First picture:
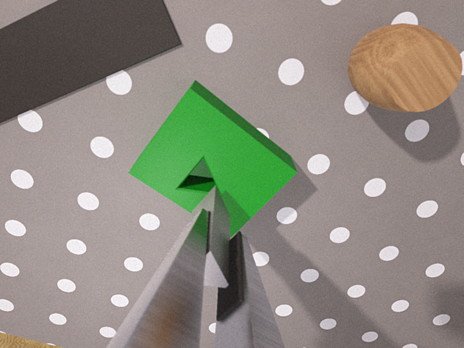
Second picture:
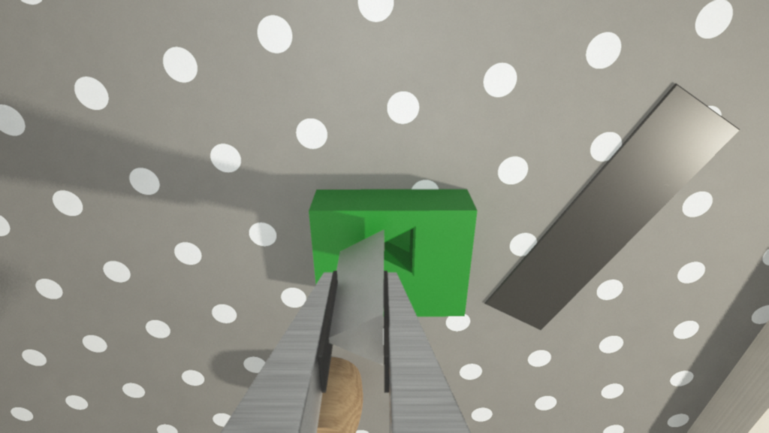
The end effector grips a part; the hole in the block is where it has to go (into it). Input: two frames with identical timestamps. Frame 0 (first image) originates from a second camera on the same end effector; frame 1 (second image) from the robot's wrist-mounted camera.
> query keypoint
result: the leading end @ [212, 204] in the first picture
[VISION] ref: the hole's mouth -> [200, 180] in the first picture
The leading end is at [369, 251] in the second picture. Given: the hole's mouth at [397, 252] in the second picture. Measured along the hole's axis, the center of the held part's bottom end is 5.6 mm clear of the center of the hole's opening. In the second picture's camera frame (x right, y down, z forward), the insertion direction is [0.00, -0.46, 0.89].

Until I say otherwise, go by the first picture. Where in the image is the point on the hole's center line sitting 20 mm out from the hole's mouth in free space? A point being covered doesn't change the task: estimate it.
[196, 203]
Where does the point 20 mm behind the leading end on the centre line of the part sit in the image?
[210, 230]
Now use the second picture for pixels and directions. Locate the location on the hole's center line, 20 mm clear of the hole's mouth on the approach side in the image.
[399, 283]
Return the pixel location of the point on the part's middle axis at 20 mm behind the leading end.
[367, 284]
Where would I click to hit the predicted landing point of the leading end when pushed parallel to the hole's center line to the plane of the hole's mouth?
[369, 243]
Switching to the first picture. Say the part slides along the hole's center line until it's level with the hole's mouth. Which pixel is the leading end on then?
[213, 198]
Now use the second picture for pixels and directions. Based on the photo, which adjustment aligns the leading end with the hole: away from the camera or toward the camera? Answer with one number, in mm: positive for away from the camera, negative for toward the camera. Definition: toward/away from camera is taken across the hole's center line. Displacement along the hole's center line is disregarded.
4.0
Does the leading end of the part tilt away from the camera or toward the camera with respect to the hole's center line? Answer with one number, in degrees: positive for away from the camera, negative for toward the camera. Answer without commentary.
0
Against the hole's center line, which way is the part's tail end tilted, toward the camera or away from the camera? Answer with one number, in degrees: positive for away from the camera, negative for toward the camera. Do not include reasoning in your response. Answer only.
0
